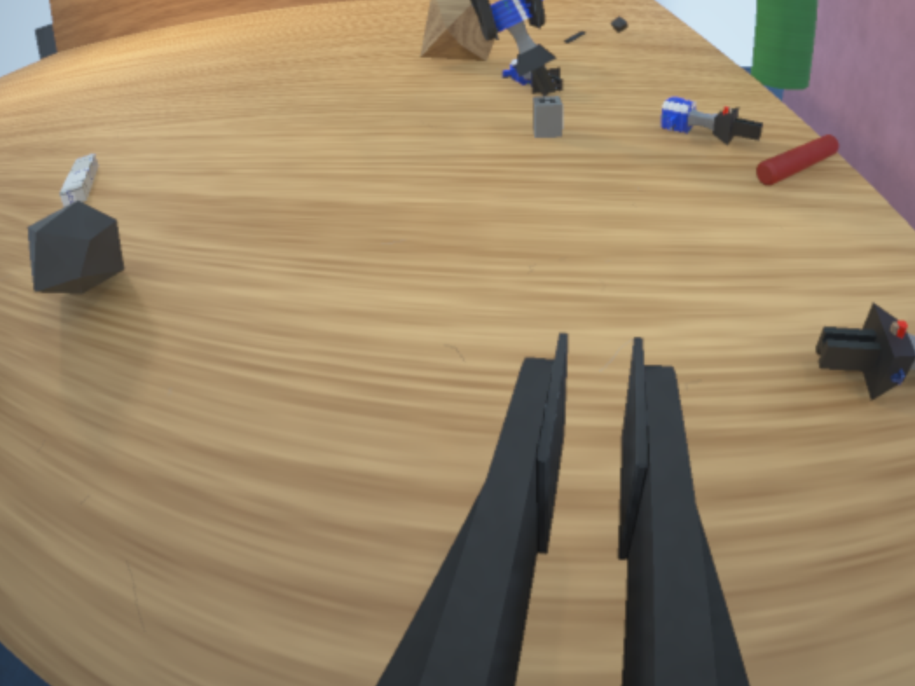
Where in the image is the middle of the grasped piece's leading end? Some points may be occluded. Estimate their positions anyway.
(550, 92)
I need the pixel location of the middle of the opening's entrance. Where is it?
(547, 100)
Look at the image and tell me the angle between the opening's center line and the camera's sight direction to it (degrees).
73.2 degrees
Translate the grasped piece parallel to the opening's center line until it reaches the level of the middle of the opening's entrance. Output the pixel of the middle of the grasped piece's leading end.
(550, 100)
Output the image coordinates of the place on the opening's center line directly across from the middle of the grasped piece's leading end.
(547, 92)
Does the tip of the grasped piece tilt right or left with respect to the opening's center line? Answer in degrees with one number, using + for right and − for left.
+26.3
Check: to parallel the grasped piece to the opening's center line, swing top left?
no
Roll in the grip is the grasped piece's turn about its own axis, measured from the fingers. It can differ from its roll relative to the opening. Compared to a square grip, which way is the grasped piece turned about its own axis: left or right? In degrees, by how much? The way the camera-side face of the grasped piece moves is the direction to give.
Hard to tell from this view: somewhere between 35.0 degrees left and 17.0 degrees right. I'd look again from closer, or from another side.
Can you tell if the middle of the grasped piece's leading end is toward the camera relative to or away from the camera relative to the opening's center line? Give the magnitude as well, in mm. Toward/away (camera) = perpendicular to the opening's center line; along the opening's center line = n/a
Unclear from this view: somewhere between 4.0 mm toward and 10.0 mm away. A closer look or another angle would help.
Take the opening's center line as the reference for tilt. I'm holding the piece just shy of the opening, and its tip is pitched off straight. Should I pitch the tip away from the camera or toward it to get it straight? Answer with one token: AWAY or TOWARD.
AWAY
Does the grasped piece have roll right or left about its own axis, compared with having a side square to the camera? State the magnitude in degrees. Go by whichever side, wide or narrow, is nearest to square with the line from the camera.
Hard to tell from this view: probably between 38.0 degrees left and 15.0 degrees right. A closer look or another angle would help.
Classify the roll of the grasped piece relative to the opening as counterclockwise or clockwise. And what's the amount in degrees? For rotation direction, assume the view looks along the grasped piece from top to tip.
Hard to tell from this view: somewhere between 42.0 degrees clockwise and 10.0 degrees counterclockwise. I'd look again from closer, or from another side.
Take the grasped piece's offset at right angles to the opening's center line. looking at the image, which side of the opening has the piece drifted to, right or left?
right
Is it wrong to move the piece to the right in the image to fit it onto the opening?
Yes
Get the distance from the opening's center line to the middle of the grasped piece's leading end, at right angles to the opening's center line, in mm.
1.4 mm
